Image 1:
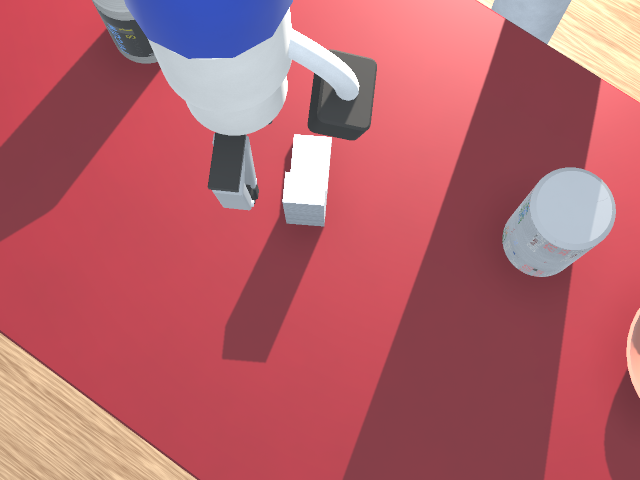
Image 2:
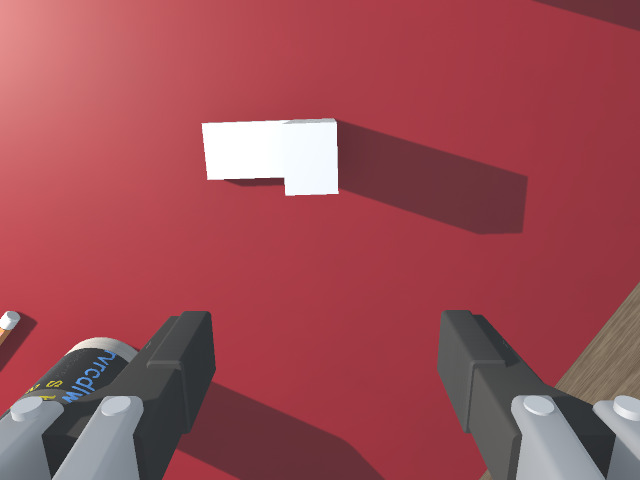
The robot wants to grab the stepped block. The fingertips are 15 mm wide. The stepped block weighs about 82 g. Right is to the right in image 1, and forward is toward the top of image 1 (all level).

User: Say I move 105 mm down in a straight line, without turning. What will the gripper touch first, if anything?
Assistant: Nothing
